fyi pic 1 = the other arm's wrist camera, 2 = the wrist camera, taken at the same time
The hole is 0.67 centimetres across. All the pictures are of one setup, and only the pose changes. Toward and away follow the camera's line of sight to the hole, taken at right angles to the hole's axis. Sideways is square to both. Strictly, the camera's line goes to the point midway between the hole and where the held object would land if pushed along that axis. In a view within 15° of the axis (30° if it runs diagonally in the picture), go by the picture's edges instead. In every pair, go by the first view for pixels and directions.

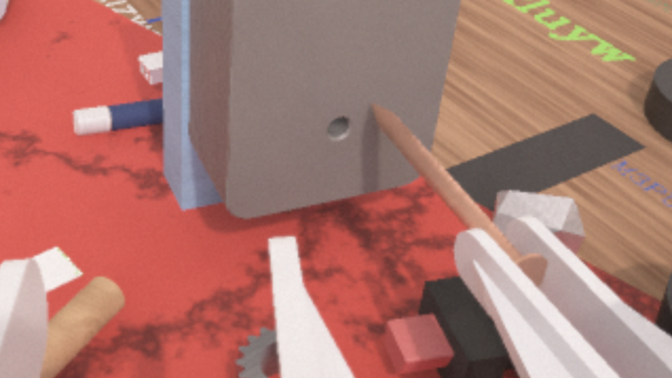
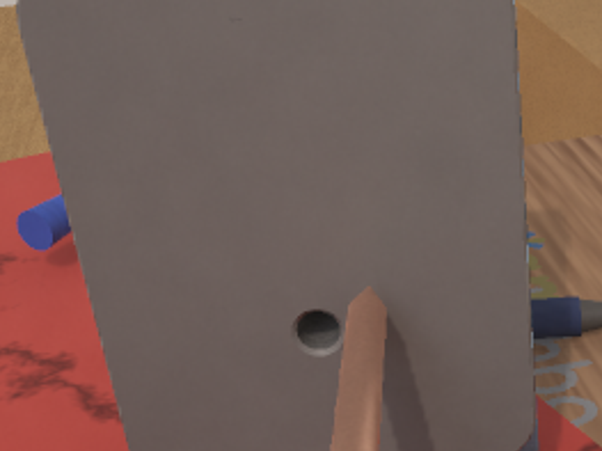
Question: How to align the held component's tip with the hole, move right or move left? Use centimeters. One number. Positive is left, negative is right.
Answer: 1.2

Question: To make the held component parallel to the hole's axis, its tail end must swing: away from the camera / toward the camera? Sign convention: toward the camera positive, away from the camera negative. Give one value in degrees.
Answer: -1

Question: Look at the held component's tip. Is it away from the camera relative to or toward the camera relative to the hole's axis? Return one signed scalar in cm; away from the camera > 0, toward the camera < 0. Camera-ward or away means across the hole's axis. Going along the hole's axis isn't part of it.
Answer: -0.1

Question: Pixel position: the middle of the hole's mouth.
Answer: [339, 128]

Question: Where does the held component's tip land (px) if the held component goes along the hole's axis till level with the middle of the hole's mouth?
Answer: [370, 101]

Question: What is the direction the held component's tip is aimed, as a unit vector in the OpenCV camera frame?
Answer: [-0.38, -0.56, 0.74]

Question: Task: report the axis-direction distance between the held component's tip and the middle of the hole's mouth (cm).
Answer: 0.1 cm

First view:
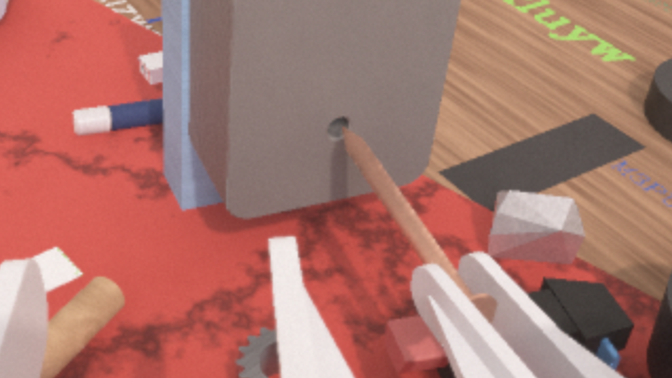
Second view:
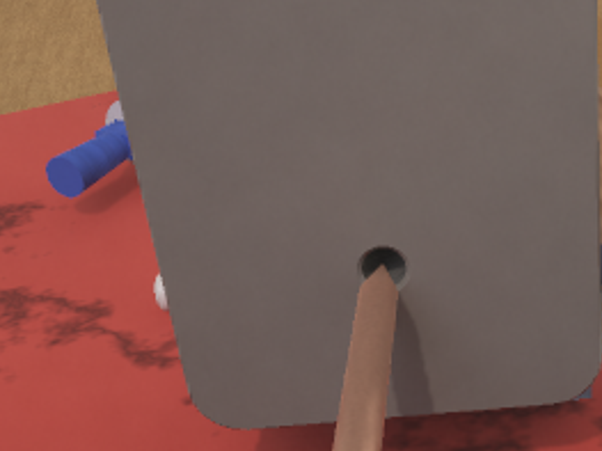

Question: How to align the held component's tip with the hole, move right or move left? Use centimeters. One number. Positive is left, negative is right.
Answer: 0.1

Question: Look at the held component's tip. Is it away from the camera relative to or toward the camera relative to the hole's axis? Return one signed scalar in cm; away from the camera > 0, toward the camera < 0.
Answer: -0.1

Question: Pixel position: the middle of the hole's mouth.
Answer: [339, 128]

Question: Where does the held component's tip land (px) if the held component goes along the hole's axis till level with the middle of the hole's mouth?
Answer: [340, 124]

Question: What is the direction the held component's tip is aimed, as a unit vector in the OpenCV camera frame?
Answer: [-0.33, -0.58, 0.74]

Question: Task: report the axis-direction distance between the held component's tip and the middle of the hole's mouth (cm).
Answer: 0.2 cm

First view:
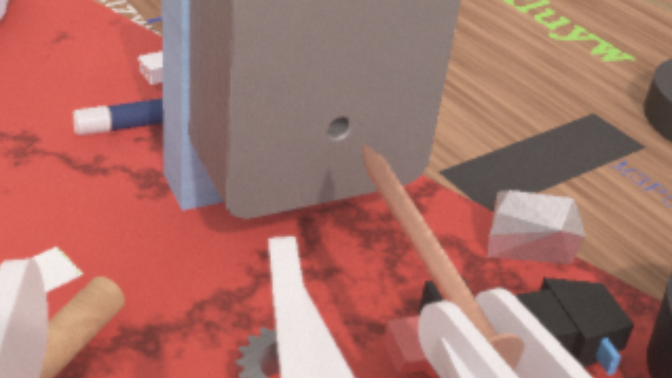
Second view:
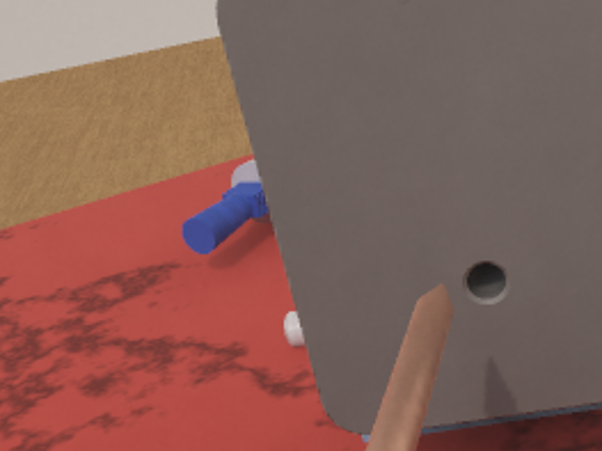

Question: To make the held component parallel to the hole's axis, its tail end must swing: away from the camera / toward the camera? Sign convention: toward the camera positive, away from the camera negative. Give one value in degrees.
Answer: -4

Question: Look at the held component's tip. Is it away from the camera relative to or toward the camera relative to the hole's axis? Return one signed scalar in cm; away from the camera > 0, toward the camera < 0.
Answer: -1.2

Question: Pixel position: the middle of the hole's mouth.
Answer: [339, 128]

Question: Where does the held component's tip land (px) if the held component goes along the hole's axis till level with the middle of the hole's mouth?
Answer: [327, 100]

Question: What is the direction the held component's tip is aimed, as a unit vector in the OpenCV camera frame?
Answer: [-0.28, -0.57, 0.77]

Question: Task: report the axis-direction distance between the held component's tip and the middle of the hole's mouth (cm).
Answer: 2.2 cm

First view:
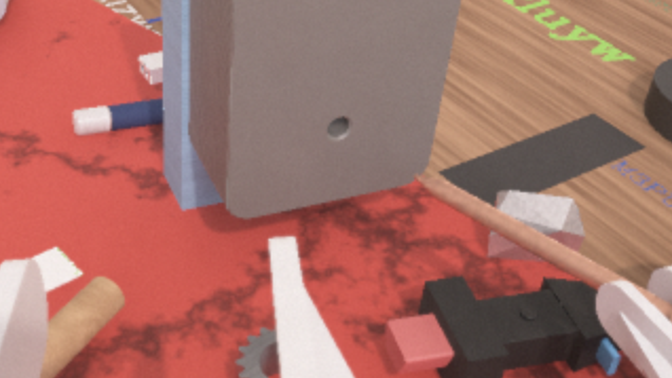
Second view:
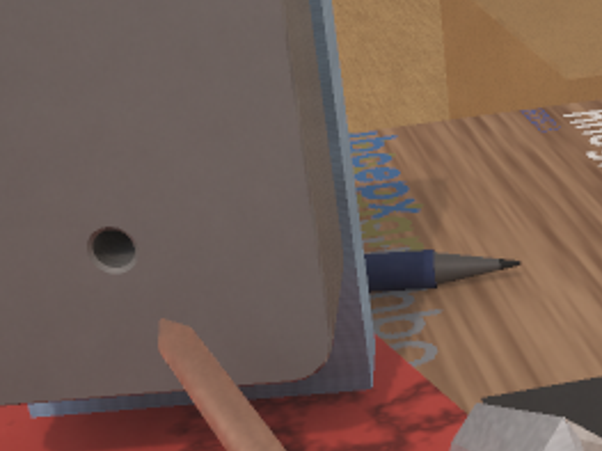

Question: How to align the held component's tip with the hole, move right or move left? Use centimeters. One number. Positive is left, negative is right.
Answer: 0.8

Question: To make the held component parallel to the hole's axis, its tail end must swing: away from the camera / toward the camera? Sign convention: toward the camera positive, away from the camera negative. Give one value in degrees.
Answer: 16

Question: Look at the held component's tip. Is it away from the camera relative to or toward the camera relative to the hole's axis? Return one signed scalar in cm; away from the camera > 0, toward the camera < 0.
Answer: 0.9

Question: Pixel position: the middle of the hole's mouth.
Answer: [339, 128]

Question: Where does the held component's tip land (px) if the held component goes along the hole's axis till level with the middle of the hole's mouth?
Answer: [375, 128]

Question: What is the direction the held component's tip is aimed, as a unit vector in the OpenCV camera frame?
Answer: [-0.74, -0.44, 0.51]

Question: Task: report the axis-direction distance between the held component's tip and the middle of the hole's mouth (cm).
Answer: 2.3 cm

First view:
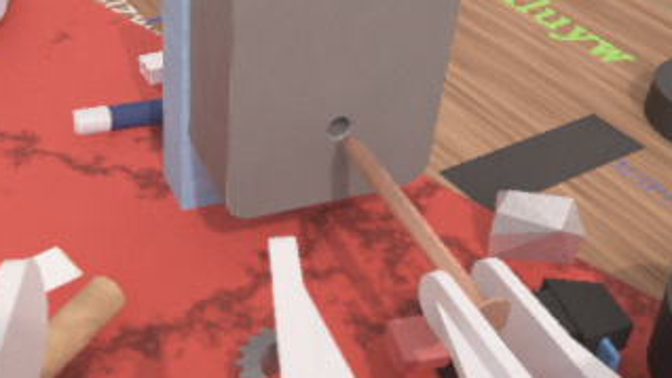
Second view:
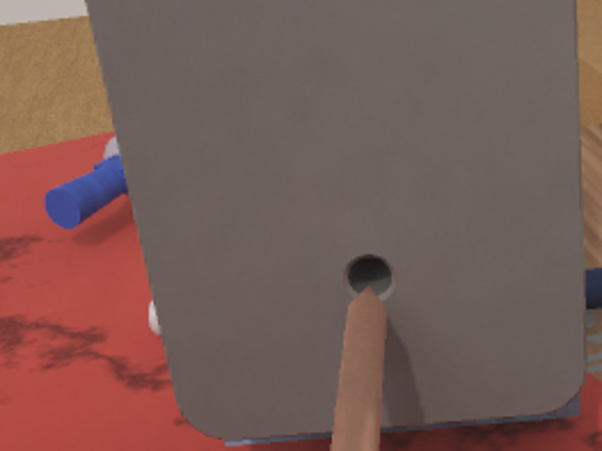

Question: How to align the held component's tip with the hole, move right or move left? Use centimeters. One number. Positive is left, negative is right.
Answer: 0.0

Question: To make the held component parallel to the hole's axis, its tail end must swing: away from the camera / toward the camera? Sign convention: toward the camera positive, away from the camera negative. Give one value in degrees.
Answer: 0

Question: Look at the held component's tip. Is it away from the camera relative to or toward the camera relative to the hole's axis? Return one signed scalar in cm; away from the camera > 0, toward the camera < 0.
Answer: 0.0

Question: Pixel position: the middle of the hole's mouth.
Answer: [339, 128]

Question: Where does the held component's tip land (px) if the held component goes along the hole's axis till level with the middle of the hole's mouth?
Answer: [339, 128]

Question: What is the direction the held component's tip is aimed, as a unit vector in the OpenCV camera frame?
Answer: [-0.37, -0.57, 0.73]

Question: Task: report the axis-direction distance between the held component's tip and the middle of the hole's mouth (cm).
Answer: 0.3 cm

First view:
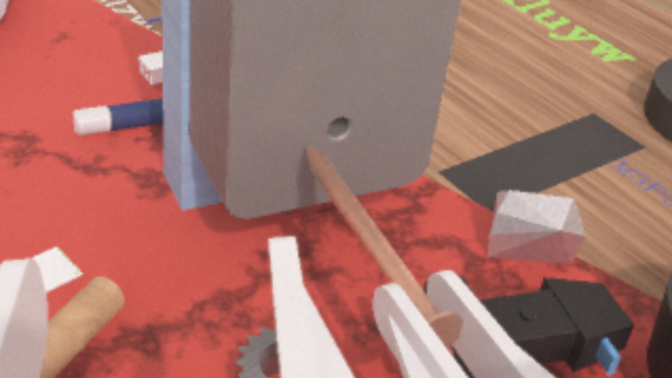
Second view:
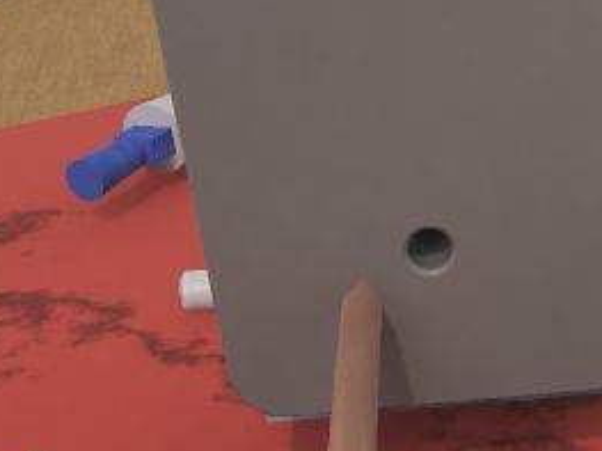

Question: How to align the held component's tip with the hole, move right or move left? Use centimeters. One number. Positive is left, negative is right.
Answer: -1.1

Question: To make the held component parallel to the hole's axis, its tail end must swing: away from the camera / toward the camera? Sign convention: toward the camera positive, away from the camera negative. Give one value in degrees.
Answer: 0

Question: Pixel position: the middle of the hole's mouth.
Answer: [339, 128]

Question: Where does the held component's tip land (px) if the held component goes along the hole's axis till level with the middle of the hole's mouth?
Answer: [305, 144]

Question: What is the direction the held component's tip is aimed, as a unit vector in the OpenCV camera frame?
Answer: [-0.37, -0.57, 0.73]

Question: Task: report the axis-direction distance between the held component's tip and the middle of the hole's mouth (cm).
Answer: 0.1 cm
